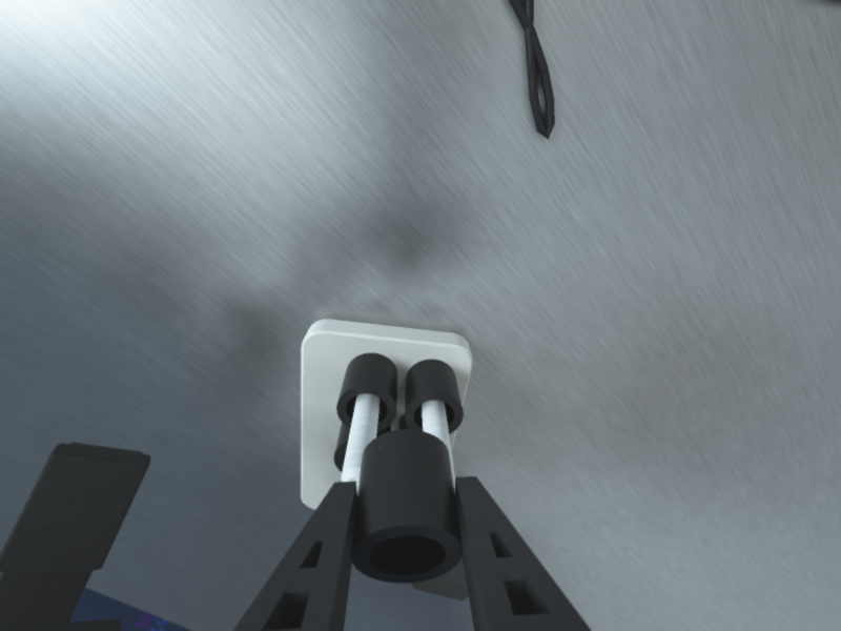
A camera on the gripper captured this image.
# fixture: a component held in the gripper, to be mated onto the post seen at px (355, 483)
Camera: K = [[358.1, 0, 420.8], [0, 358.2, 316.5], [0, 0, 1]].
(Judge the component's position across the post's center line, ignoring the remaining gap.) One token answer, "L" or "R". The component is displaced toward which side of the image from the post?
R

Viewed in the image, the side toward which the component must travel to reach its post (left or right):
Left

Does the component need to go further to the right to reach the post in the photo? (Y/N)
N

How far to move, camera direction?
16.6 mm away from the camera.

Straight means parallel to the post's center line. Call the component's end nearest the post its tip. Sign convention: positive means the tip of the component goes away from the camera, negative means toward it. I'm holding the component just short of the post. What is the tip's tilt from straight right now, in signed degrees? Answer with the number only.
-4.9

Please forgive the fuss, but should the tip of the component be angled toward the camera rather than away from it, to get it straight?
No
